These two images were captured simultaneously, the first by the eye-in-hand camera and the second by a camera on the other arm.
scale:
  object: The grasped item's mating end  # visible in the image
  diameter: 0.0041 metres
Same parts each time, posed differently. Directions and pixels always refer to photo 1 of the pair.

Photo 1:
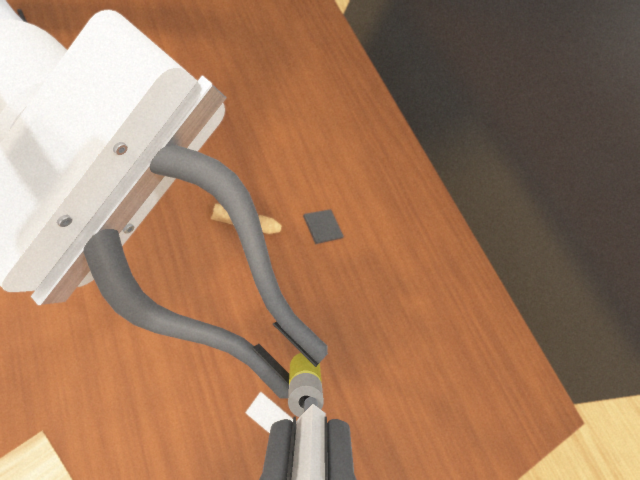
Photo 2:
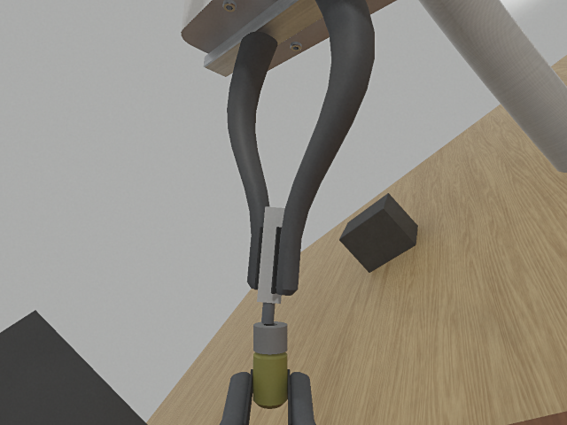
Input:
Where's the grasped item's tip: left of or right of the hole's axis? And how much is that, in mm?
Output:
2 mm right

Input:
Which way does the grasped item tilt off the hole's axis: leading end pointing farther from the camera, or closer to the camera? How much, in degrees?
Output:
3° closer

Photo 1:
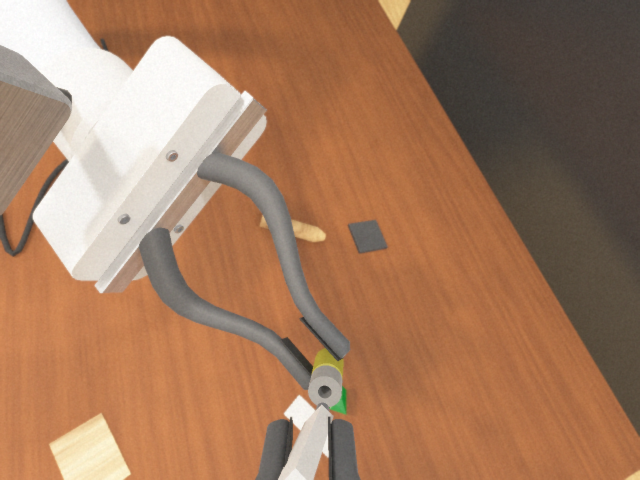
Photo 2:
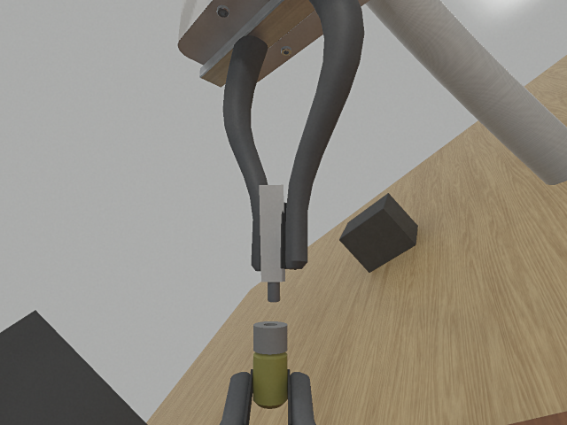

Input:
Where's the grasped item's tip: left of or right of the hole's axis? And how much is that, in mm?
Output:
0 mm

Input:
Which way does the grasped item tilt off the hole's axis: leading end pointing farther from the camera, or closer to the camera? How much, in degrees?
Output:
6° farther

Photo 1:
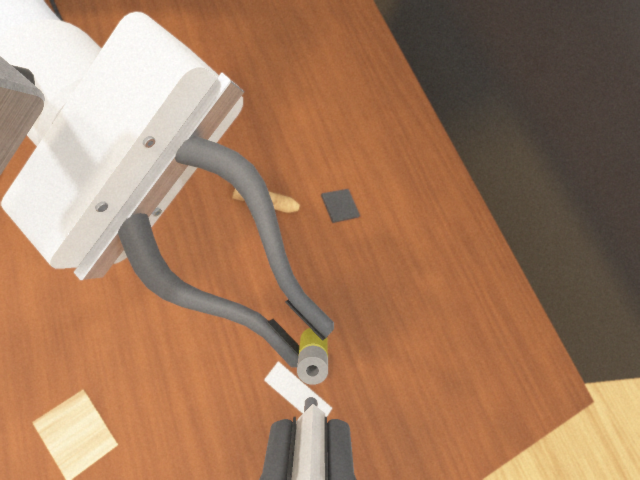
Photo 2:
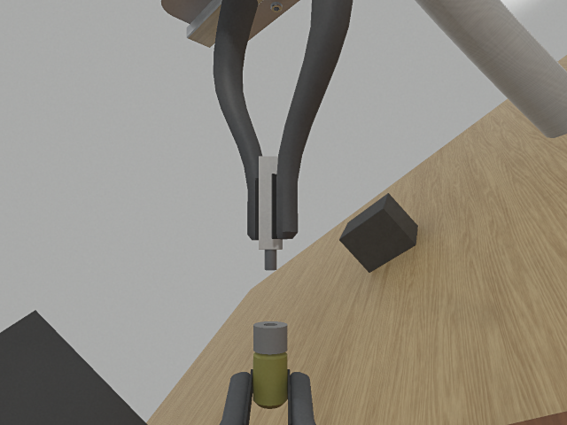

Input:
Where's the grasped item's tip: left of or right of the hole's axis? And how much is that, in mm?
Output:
0 mm

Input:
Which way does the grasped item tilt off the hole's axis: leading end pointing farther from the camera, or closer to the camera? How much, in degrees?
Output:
0°

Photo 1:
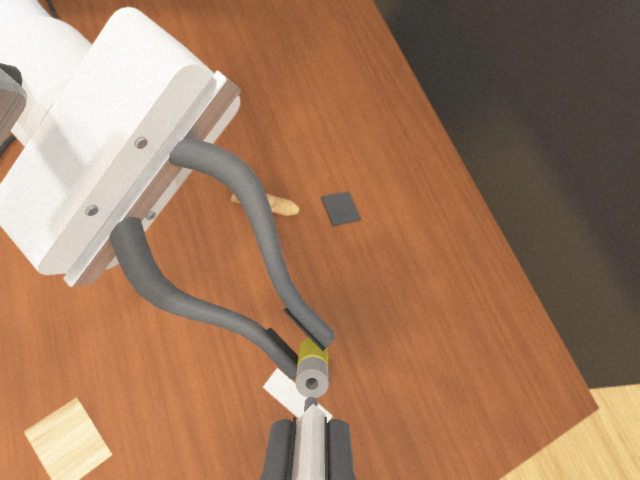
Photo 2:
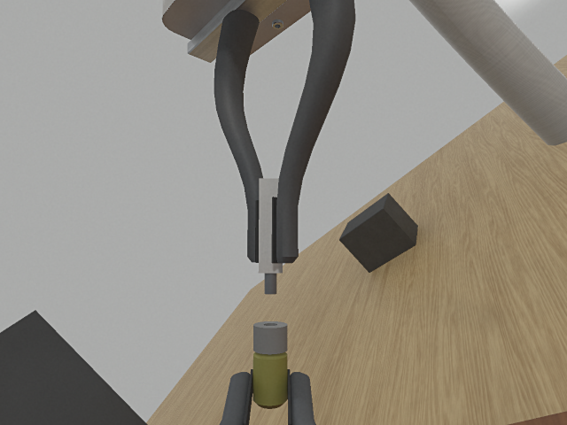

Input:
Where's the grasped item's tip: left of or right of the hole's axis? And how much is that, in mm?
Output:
0 mm

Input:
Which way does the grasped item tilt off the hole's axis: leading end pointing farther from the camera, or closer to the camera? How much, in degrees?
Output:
0°

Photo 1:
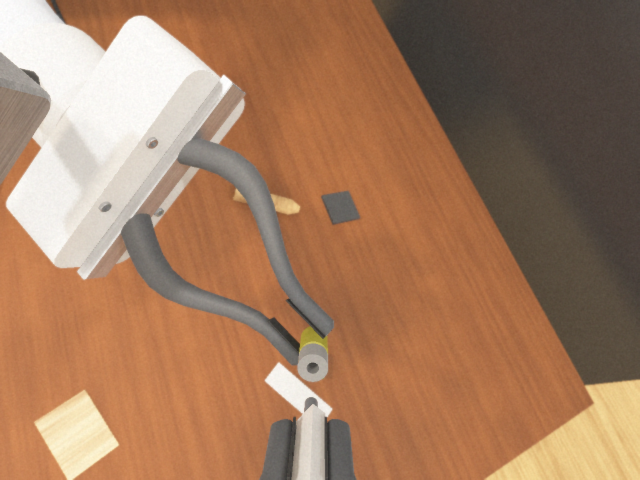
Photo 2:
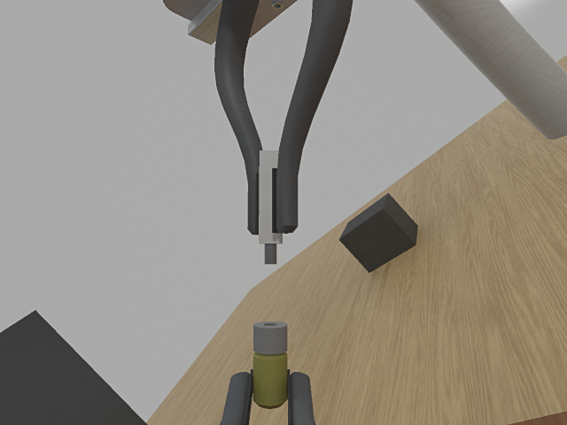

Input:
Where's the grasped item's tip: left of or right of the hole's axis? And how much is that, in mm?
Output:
0 mm

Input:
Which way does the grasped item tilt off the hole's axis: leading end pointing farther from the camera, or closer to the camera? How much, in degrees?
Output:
0°

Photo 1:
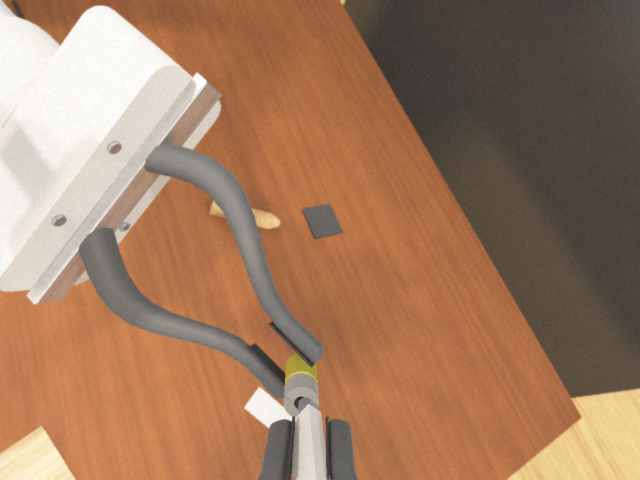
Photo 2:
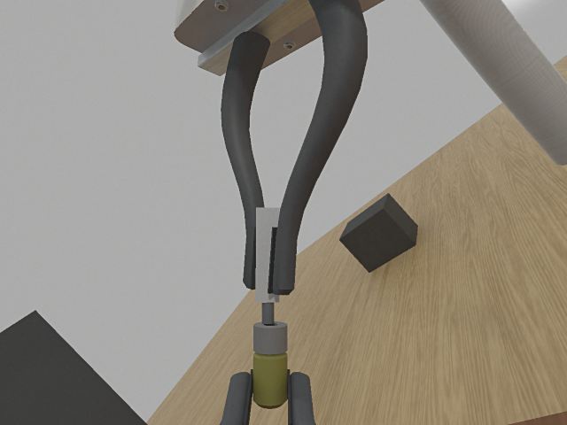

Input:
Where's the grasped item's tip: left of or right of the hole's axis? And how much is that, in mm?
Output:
1 mm right

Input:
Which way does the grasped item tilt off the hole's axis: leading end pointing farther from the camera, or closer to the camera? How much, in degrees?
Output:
2° closer
